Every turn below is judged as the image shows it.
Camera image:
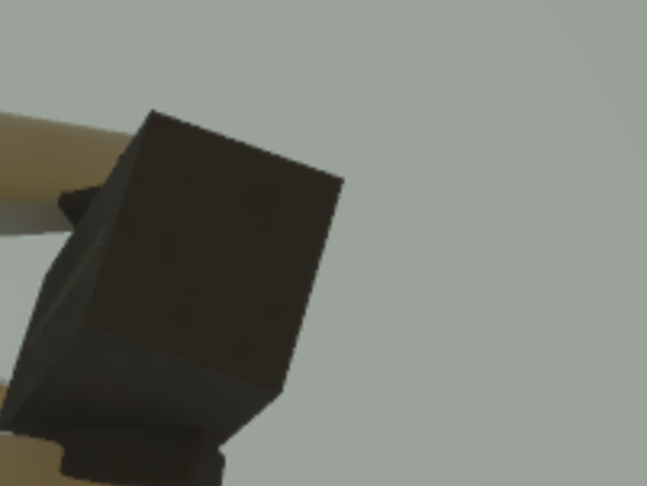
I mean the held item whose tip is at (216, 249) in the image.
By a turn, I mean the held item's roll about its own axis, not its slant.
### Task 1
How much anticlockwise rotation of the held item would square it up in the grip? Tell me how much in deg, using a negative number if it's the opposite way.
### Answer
7
